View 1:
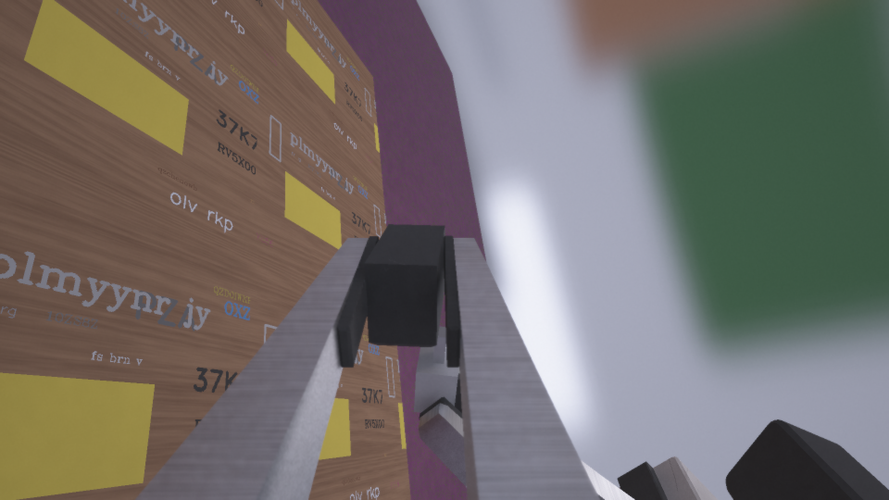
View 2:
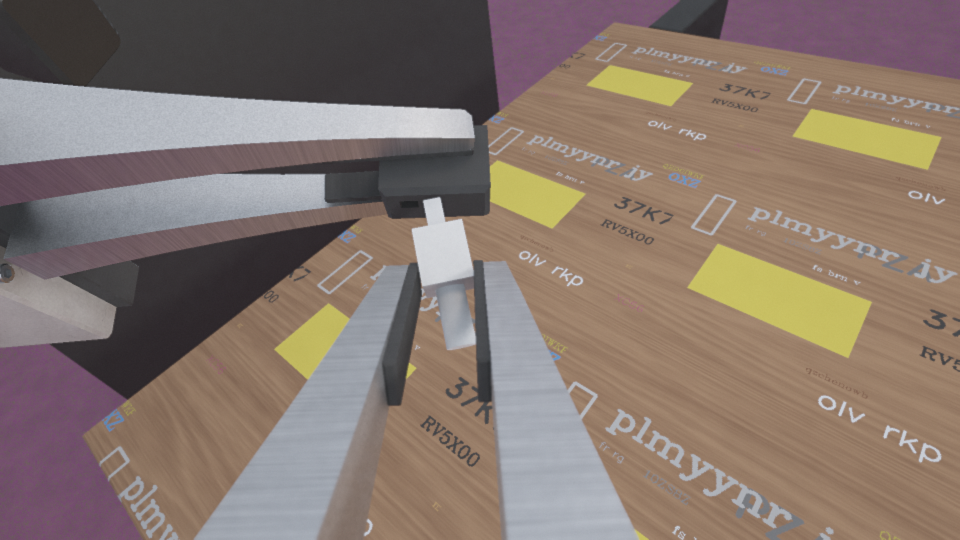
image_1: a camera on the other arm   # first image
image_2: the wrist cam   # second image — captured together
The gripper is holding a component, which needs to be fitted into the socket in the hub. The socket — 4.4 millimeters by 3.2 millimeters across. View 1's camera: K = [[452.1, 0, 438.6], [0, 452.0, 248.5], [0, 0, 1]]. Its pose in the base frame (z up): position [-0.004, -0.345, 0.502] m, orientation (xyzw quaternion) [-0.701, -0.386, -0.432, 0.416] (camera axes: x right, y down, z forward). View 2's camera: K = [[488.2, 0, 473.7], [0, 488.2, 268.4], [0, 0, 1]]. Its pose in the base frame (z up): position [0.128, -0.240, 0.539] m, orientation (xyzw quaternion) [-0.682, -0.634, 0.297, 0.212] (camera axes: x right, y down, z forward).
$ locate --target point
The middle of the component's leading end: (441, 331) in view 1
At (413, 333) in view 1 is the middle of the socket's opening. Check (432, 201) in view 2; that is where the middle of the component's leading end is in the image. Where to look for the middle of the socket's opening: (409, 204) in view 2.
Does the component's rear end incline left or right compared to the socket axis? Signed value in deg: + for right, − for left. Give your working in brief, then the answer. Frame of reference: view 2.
Tip at (432, 201)
30 mm back along its center line: (458, 328)
If it were straight, that would be at (432, 329)
The difference has a component of 26.1 px right
At about 4.86 px/mm, that's 26.1 / 4.86 = 5.4 mm
Its rear end leans asin(5.4 / 30) = 10° that way, so its tip points left
=> 10
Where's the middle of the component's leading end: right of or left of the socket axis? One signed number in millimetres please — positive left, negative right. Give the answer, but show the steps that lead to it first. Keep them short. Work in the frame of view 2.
Tip at (432, 201), socket at (409, 204)
Gap along the axis ≈ 2.7 mm
Pushed straight in, it lands at (432, 191)
Its miss has a component of 22.7 px right
Scale that way ≈ 4.29 px/mm
Offset = 22.7 / 4.29 = 5.3 mm
=> -5.3
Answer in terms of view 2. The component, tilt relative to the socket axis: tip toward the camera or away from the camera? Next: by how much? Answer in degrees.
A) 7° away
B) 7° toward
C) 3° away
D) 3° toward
D
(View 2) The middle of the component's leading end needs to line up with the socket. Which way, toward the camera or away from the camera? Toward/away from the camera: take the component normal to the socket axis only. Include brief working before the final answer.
View 2: tip at (432, 201), socket at (409, 204)
View 1: tip at (441, 331), socket at (413, 333)
Let g be the gap along the axis, d the offset away from view 2's camera, and s the offset to the right in view 2
s ≈ 5.3 mm
In view 2 it looks -0.9 mm out along the axis: 0.86 g + 0.51 d - 0.01 s = -0.9
In view 1 it looks 6.3 mm across the axis (right is positive): -1.0 d + 0.02 s = 6.3
Solving: g = 2.7 mm, d = -6.2 mm
=> away
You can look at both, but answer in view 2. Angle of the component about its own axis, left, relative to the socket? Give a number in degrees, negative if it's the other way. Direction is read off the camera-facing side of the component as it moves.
1
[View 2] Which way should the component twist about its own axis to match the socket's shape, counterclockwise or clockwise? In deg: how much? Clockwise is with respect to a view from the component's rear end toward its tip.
clockwise, 1°
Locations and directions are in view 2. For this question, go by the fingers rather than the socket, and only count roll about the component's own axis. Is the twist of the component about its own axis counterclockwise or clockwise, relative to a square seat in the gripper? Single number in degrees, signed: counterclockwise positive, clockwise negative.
0
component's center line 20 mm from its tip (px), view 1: (435, 394)
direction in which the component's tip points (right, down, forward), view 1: [0.07, -0.87, -0.49]
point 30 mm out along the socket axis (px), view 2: (407, 325)
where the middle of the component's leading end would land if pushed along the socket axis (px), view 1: (441, 321)
